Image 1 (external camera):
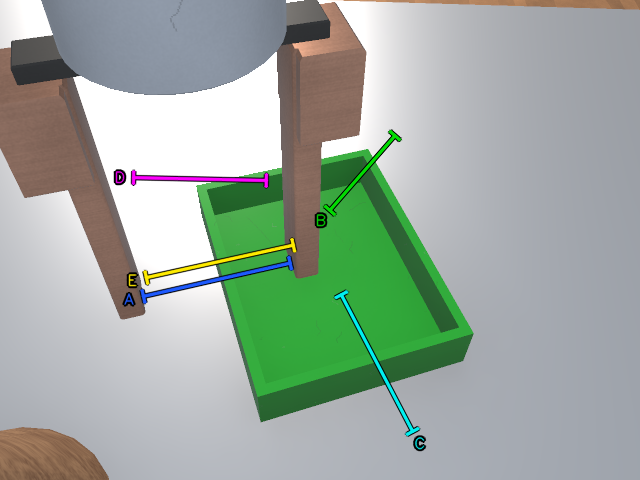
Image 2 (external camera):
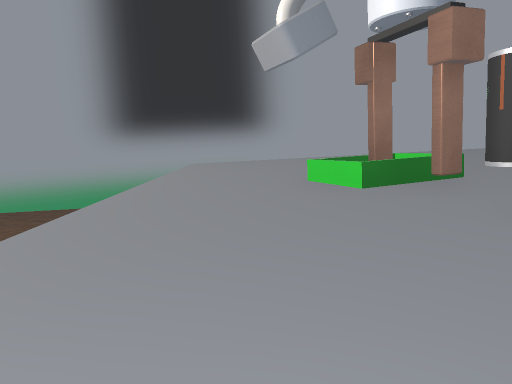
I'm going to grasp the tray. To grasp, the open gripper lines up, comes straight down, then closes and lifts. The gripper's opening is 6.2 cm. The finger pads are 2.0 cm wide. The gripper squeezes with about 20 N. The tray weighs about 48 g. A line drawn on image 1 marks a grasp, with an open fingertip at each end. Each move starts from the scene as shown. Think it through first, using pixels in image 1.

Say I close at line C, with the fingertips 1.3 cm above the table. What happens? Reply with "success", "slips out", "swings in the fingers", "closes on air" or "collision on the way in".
Open fingertips: (341, 294) and (412, 431)
Way in: clear.
The fingers overlap it by 0.7 cm from their tips.
Width at the pads: 0.4 cm
Once gripped, the pads press on it head-on.
Weight: about 48 g
Center of mass: (321, 273), 5.2 cm horizontally from the middle of where it's gripped
The pads can hold that.
Answer: success

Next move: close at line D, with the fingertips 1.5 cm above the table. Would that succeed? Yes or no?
Open fingertips: (133, 177) and (266, 180)
Way in: a finger hits the tray at (267, 177).
Answer: No
